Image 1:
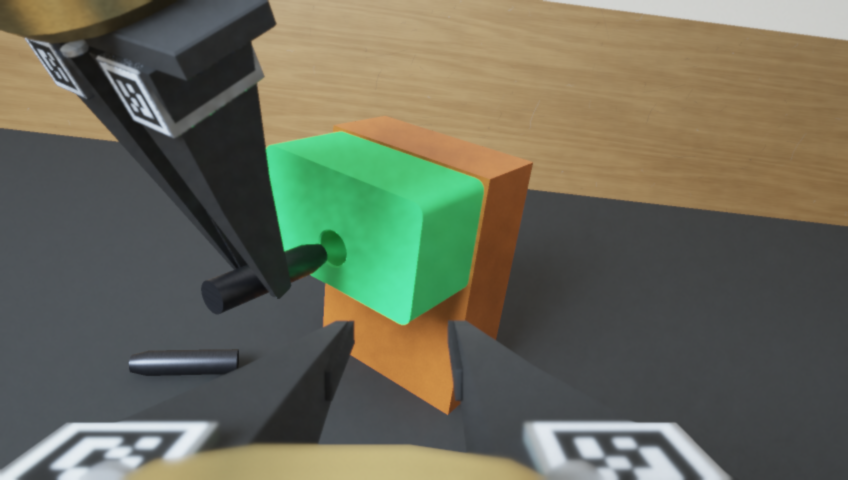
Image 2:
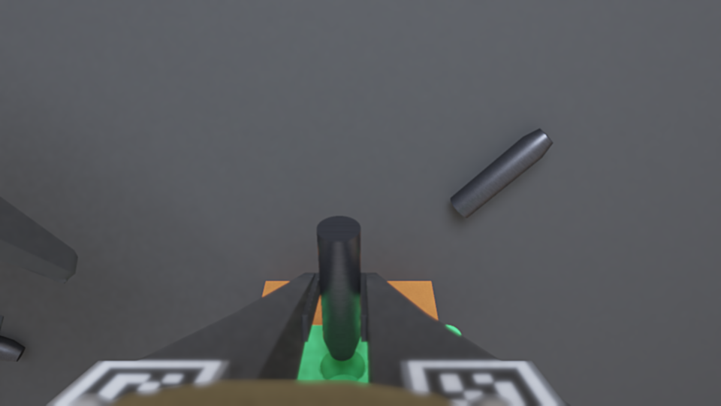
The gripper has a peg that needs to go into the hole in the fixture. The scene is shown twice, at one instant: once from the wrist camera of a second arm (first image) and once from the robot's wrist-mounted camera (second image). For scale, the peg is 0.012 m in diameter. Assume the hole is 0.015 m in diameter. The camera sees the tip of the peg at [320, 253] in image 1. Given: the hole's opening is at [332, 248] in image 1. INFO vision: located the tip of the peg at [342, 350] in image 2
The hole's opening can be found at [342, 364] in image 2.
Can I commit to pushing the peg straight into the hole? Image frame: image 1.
Yes. It's lined up and straight, so guide it straight in.
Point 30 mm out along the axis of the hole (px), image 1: [272, 272]
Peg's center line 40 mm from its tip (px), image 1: [234, 288]
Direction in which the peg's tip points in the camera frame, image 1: [0.60, -0.28, 0.75]
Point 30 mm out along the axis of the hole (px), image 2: [340, 297]
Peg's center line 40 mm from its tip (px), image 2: [339, 253]
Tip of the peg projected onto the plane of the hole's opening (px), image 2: [342, 364]
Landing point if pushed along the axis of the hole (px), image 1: [332, 248]
